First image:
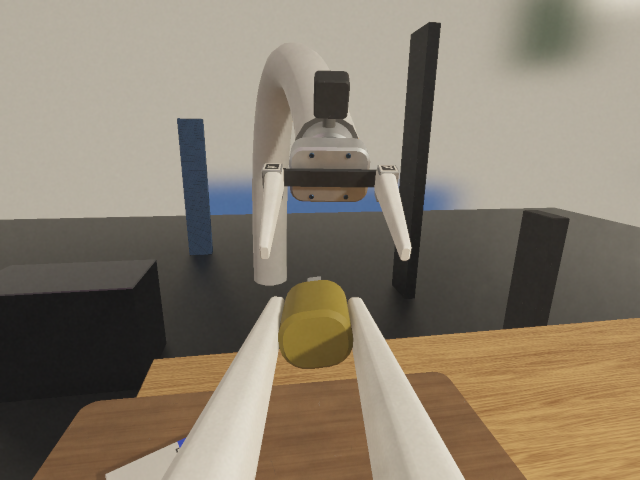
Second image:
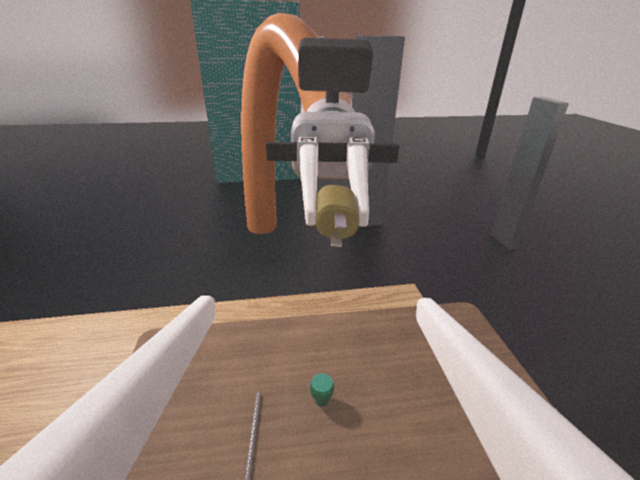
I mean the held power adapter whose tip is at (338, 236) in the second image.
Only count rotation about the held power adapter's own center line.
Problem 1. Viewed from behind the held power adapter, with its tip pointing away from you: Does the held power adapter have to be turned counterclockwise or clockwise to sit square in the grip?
Clockwise
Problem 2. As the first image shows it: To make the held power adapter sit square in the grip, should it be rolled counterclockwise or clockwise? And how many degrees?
Clockwise, 8.6°
